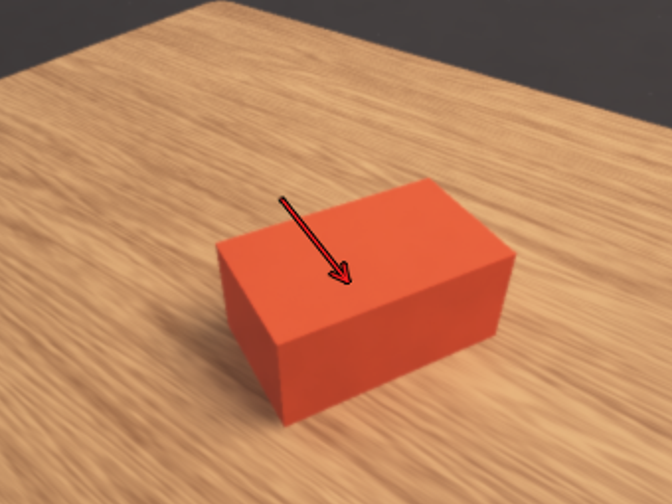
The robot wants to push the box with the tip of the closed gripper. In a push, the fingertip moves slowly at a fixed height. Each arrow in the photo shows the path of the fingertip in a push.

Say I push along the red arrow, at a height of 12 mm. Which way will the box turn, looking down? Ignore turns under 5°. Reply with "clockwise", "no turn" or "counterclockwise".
no turn
